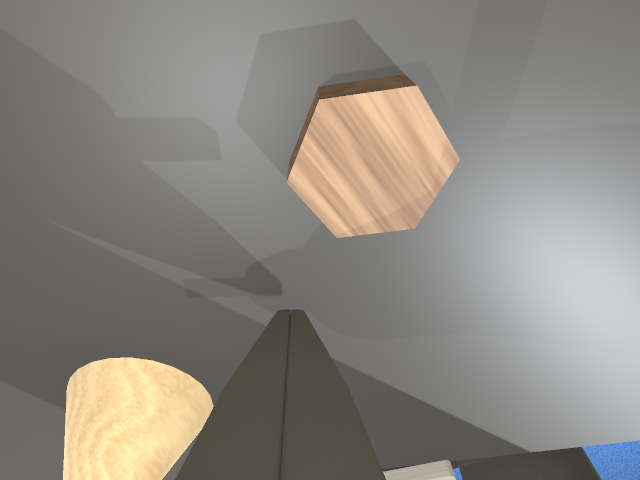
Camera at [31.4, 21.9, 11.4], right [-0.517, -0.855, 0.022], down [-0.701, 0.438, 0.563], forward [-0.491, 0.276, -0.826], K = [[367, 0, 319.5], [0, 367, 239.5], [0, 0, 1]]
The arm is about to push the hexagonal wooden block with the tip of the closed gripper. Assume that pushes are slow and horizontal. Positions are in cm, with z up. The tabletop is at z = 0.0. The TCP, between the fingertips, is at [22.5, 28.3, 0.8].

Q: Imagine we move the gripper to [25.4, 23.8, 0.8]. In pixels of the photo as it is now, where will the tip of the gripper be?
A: [354, 211]

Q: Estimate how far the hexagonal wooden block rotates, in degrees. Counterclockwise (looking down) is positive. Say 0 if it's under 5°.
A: 0

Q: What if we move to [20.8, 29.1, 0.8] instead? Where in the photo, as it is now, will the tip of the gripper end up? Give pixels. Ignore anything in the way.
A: [297, 345]
